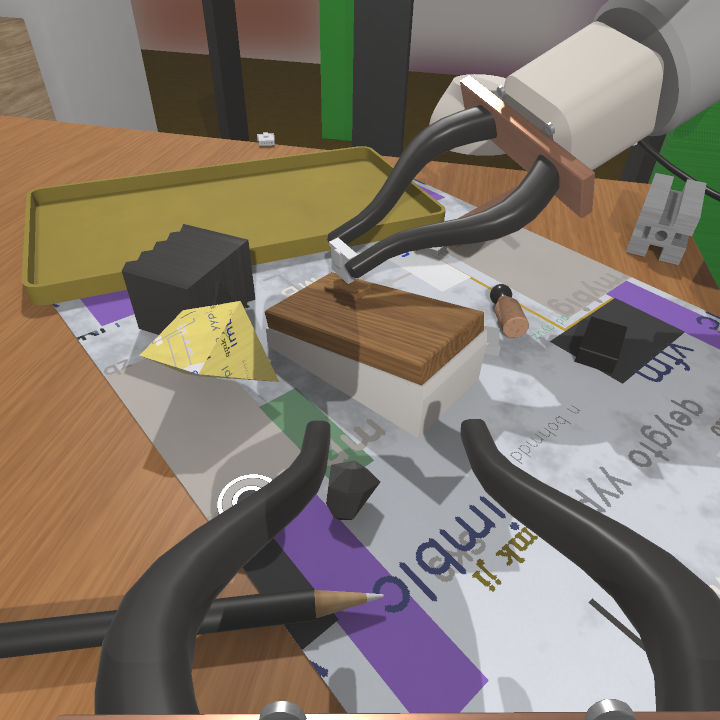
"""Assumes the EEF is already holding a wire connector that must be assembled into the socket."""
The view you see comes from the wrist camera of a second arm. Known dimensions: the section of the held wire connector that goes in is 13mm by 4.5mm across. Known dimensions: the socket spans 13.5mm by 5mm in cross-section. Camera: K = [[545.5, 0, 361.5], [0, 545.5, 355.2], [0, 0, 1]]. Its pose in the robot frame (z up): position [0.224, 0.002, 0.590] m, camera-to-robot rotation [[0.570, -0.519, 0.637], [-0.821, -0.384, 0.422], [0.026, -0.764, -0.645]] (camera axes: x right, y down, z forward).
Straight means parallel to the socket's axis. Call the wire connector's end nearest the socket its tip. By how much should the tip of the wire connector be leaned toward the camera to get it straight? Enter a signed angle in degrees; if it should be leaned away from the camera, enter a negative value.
19.0°
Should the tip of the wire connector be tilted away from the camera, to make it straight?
No
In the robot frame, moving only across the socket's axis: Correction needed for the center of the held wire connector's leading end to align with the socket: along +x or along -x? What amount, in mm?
3.9 mm -x
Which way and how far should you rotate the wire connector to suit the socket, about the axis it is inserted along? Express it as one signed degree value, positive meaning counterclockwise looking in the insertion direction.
+12.2°
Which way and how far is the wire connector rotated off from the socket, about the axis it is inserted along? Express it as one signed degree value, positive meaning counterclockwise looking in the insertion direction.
-12.2°
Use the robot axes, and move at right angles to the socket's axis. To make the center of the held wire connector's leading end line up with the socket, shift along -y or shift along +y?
-y
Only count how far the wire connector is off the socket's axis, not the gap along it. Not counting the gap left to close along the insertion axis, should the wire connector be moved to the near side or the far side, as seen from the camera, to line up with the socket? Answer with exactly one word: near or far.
near
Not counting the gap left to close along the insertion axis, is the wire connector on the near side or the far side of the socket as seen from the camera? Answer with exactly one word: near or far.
far
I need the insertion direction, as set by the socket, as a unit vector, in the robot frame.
[-0.02, -0.19, -0.98]
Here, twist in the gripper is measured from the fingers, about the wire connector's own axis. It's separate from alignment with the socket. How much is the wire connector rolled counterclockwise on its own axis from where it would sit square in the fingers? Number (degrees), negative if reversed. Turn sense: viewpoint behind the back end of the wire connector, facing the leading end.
12.5
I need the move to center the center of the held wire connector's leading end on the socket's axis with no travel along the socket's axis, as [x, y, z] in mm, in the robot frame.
[-3.9, -4.4, 0.9]
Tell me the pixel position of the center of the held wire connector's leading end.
[343, 274]
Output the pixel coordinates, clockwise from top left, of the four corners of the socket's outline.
[332, 284], [339, 280], [361, 286], [354, 290]
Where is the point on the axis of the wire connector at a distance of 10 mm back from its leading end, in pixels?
[343, 258]
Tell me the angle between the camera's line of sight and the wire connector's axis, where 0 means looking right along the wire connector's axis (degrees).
46.9
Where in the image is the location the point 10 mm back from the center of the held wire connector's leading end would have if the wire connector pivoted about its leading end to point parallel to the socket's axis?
[340, 254]
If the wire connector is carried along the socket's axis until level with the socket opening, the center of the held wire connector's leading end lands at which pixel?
[344, 280]
